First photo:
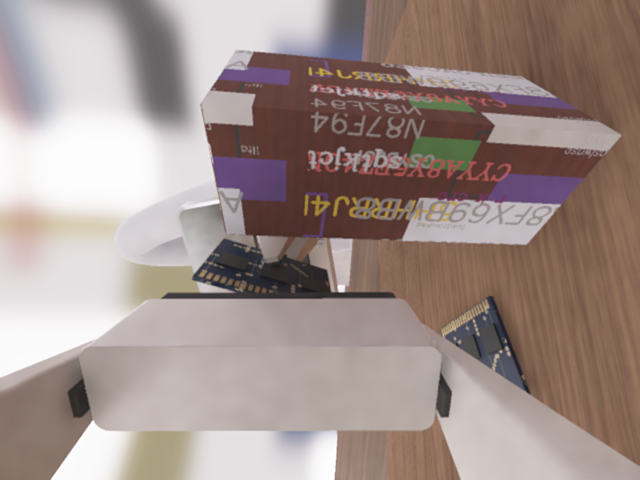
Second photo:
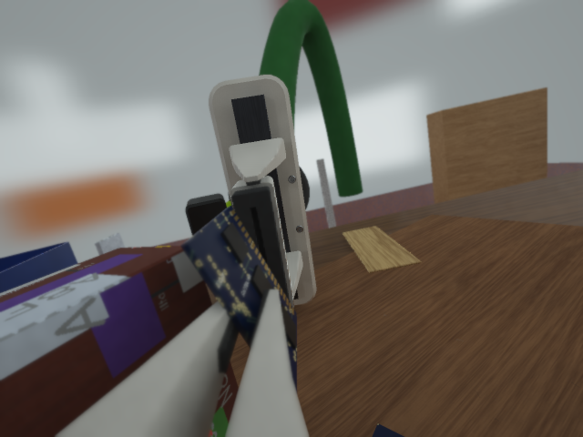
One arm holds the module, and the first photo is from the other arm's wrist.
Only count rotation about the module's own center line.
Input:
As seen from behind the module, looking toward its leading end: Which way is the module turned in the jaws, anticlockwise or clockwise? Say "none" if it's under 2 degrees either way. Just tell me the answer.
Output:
anticlockwise
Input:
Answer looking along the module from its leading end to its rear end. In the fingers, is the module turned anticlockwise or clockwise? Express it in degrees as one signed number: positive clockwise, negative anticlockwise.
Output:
29
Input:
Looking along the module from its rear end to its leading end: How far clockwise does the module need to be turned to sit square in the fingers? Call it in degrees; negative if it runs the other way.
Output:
29
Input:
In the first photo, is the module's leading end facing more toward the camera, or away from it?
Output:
toward
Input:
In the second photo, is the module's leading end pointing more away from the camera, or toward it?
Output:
away
